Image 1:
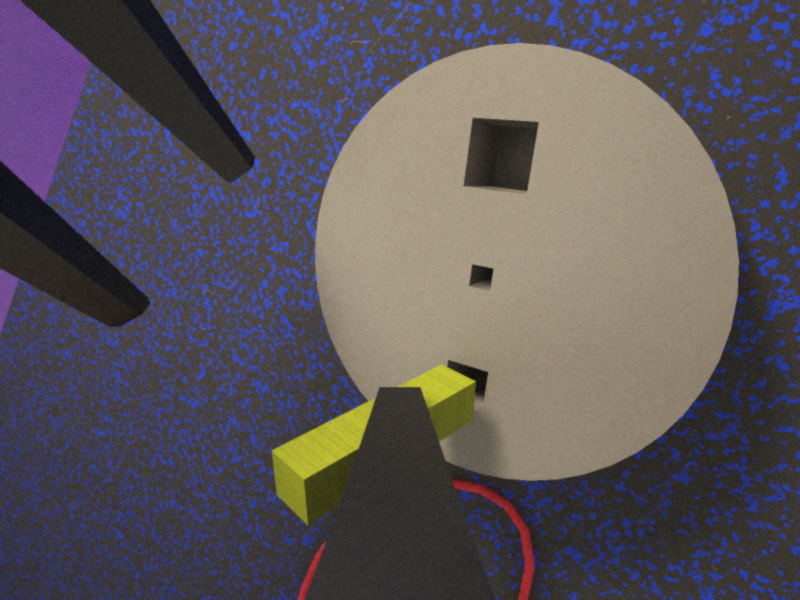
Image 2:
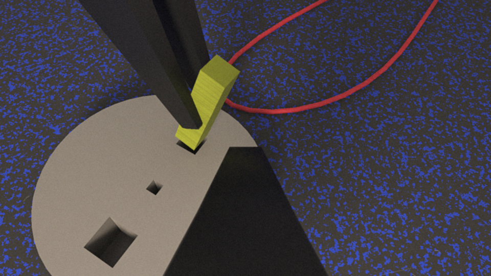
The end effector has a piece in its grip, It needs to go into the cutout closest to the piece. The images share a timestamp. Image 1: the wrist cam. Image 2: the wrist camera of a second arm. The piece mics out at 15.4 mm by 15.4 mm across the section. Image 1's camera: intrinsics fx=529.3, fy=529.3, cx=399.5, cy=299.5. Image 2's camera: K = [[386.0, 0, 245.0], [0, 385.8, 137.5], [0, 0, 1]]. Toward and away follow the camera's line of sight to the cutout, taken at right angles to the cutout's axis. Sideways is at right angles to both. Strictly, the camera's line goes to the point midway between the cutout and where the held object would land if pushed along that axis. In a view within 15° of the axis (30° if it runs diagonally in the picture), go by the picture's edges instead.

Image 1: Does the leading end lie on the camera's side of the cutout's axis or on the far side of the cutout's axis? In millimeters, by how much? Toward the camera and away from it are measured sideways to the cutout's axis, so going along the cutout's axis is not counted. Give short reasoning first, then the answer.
Image 1: leading end at [457, 391], cutout at [464, 385]
Image 2: leading end at [191, 135], cutout at [192, 140]
Let g be the gap along the axis, d the offset away from image 1's camera, and s the offset downward in image 1
s ≈ 0.0 mm
In image 1 it looks 3.4 mm out along the axis: 0.51 g + 0.86 d = 3.4
In image 2 it looks 0.0 mm across the axis (right is positive): 0.99 d - 0.11 s = 0.0
Solving: g = 6.7 mm, d = 0.0 mm
Final answer: 0.0 mm
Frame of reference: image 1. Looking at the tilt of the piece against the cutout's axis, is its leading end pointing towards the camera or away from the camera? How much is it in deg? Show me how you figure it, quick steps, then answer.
Leading end at [457, 391]
50 mm back along its center line: [342, 457]
If it were straight, that would be at [379, 452]
The difference has a component of 40.2 px away from the camera
At about 2.69 px/mm, that's 40.2 / 2.69 = 14.9 mm
Its rear end leans asin(14.9 / 50) = 17° that way, so its leading end points towards the camera
Final answer: Towards, 17 degrees
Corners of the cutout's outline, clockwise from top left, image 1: [448, 359], [488, 371], [481, 412], [442, 399]
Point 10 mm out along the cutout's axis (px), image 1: [453, 395]
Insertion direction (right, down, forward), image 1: [0.50, -0.18, 0.85]
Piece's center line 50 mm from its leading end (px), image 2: [211, 90]
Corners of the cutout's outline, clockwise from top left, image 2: [189, 127], [208, 137], [195, 154], [175, 143]
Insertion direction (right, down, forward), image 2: [-0.02, 0.52, 0.86]
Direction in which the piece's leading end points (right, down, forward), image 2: [-0.34, 0.49, 0.81]
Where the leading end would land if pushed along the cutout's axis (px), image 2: [192, 140]
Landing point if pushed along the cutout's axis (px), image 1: [464, 385]
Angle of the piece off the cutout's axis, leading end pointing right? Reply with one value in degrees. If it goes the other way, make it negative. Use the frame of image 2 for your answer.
-18
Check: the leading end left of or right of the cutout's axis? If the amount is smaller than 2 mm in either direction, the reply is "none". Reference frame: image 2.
none
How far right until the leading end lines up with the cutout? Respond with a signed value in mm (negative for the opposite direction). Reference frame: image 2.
0.0
